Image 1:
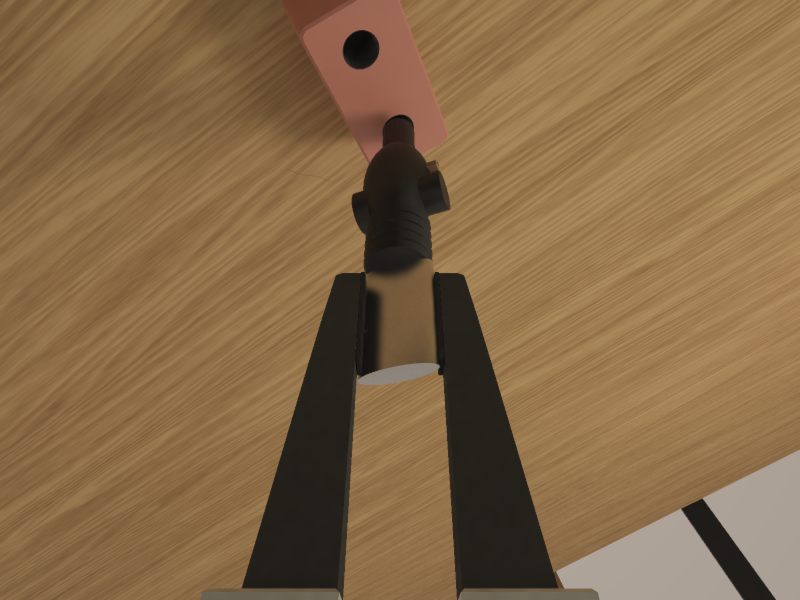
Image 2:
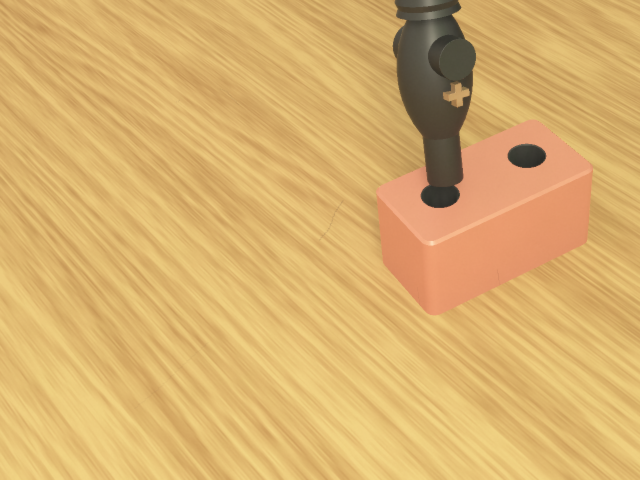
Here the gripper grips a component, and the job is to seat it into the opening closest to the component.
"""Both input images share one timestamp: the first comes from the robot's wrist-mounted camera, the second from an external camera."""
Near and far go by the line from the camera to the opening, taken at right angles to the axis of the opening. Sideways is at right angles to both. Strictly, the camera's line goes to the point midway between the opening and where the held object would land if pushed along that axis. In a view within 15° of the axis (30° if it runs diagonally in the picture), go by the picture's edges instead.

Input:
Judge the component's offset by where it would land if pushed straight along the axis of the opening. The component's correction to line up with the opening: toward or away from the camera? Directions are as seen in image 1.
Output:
Away

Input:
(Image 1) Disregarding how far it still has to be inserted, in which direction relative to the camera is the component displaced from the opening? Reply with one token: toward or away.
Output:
toward

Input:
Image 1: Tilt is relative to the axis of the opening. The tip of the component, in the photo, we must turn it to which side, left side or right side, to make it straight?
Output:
left

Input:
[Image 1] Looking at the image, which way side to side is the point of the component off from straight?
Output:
Right

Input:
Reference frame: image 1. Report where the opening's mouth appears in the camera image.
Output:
(398,130)

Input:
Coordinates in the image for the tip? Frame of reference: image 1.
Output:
(398,131)

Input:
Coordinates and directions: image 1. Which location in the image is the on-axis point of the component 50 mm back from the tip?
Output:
(398,250)

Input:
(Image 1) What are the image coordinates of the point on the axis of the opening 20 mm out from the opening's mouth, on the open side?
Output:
(421,166)

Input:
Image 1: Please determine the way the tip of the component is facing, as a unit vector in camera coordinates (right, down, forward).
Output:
[0.00, -0.75, 0.66]

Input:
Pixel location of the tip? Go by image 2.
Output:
(445,180)

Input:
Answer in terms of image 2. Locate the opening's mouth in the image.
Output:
(440,195)

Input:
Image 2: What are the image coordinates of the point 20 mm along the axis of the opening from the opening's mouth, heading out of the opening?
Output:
(437,132)

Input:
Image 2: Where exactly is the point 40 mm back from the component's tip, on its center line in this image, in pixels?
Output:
(429,22)

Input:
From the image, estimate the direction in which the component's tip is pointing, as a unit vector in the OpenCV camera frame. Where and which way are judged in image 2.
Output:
[0.14, 0.90, 0.42]

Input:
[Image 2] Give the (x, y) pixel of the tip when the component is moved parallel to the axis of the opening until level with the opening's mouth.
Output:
(445,191)

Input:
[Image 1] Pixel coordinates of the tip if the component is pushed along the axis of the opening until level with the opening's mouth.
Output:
(394,125)
